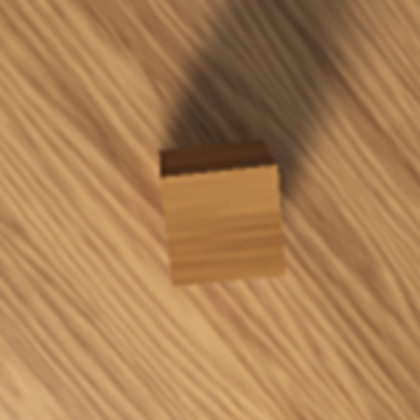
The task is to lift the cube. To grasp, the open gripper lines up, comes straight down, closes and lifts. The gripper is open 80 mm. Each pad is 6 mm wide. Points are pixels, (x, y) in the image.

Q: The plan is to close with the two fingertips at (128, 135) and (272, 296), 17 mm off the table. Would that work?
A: Yes.
